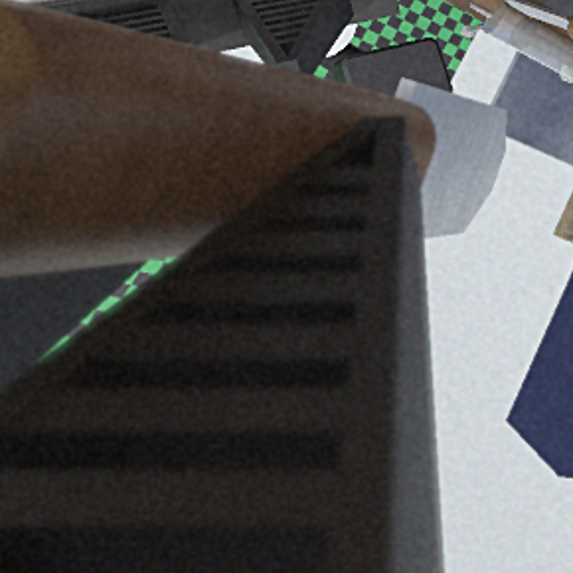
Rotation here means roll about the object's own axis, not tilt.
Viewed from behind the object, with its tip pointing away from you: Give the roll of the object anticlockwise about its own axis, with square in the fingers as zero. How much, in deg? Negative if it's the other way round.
-16.2

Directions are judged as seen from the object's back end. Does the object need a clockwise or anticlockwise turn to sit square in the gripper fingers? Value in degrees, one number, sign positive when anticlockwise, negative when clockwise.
16.2
